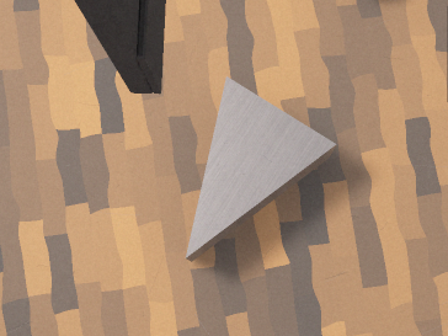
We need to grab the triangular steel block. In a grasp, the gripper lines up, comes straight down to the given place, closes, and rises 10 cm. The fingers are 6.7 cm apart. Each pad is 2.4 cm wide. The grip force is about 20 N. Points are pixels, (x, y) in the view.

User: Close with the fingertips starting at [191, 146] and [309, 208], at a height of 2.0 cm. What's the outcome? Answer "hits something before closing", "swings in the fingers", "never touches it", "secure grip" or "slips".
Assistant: secure grip
